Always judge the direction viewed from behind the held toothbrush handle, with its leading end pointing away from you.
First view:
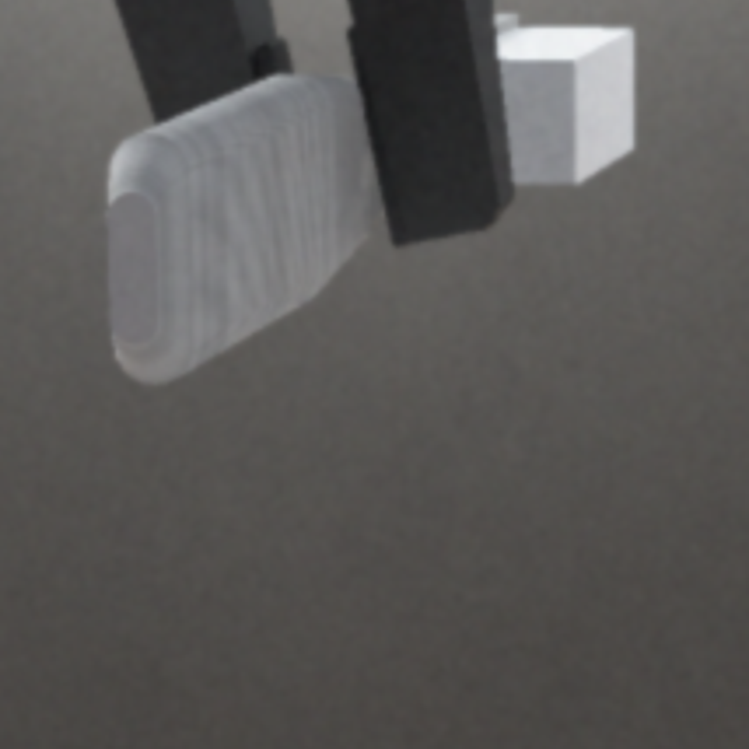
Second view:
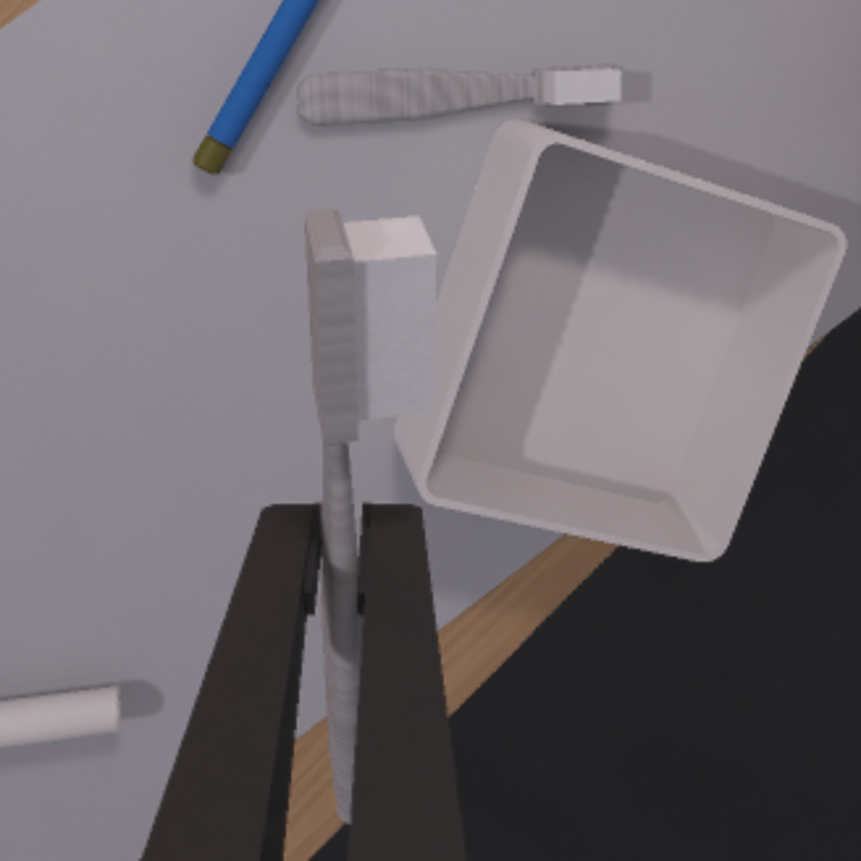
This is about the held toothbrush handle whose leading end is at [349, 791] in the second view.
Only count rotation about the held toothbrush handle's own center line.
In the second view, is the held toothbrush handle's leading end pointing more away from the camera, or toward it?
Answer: away
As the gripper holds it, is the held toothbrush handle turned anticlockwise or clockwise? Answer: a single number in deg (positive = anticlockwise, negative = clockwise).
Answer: 11
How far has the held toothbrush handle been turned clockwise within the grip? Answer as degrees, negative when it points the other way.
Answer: -11
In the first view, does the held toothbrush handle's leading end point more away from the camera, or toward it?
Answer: toward
